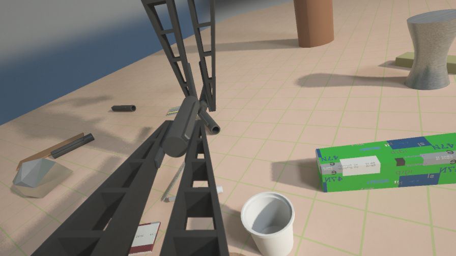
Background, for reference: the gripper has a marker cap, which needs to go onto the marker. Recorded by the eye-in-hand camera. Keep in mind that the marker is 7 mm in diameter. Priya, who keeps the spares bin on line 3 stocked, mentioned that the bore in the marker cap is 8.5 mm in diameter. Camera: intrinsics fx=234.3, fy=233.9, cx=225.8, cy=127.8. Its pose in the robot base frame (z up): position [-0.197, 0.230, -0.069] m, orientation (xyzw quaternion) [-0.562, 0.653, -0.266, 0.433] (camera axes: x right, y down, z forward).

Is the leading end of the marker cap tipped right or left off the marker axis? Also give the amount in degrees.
0.9° right
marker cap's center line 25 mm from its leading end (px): (185, 119)
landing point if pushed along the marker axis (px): (192, 101)
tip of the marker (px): (202, 111)
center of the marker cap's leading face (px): (191, 103)

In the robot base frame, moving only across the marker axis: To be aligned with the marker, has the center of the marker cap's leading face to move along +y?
no
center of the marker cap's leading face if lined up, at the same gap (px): (201, 113)

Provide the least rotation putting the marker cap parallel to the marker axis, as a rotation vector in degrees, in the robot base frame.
[0, -3, -1]

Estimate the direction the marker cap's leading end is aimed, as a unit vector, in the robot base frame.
[1.00, 0.01, -0.05]

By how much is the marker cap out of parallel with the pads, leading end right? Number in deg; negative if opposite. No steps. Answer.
0.1

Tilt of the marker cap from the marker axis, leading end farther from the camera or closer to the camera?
farther

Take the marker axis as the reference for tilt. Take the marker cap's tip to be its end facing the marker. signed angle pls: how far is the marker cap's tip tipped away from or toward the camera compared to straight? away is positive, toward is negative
+2.5°

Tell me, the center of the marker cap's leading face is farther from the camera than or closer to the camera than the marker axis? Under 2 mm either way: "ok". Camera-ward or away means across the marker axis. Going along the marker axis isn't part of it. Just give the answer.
closer

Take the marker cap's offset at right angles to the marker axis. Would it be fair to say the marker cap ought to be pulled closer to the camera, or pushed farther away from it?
pushed
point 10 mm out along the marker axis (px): (200, 117)
